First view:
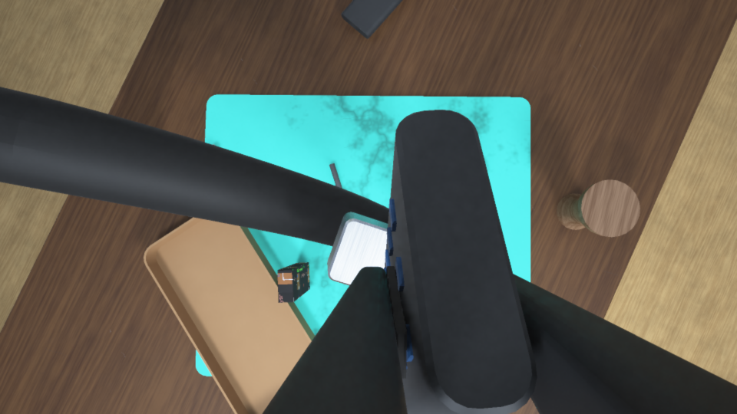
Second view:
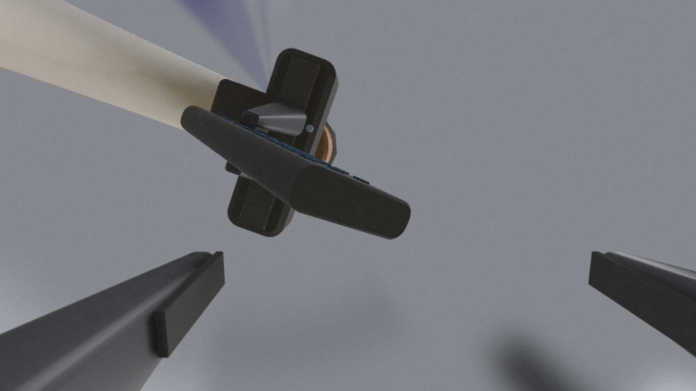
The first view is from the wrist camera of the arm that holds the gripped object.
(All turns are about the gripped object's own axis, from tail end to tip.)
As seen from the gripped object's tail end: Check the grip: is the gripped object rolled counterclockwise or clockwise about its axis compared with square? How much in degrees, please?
5° counterclockwise
